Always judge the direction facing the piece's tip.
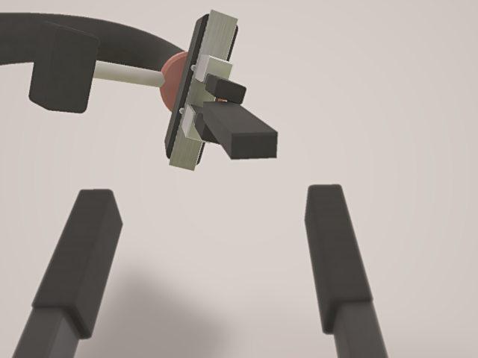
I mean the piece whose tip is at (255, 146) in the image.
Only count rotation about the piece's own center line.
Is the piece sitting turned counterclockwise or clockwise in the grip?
Counterclockwise

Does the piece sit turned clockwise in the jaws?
No
